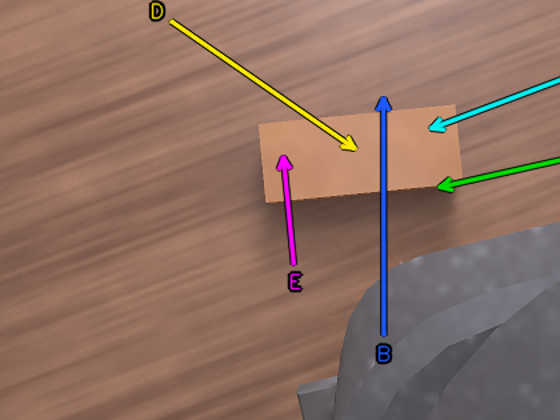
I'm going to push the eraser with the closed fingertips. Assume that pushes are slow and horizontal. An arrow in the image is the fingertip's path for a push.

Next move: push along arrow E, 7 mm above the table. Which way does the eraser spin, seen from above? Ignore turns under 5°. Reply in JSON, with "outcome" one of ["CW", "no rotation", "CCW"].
{"outcome": "CW"}
